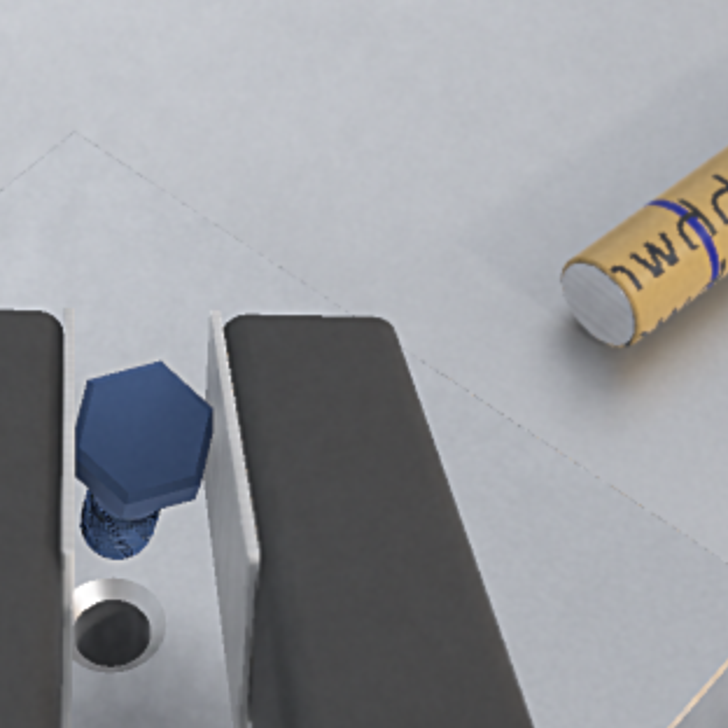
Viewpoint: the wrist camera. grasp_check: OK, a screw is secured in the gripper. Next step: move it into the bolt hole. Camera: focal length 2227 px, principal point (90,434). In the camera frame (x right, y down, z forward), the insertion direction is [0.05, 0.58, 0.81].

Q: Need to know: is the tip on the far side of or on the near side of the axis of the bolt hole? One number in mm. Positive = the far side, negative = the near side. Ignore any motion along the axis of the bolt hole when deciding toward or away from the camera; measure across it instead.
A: +3.3

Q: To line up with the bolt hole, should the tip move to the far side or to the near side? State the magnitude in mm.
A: Near side, 3.3 mm

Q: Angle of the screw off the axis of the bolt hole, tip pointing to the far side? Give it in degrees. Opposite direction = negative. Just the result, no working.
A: +19

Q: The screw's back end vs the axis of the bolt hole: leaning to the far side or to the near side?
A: Near side

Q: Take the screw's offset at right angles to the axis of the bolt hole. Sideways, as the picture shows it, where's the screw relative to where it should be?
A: Too far right

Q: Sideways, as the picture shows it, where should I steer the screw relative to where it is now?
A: Further left
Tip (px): (116,525)
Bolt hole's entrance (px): (111,624)
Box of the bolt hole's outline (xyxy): [72, 591, 150, 658]
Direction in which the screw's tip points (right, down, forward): [-0.07, 0.30, 0.95]
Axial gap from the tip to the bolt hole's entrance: 9.7 mm
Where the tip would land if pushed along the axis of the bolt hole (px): (120,589)
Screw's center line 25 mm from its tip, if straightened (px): (103,330)
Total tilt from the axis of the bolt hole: 19°
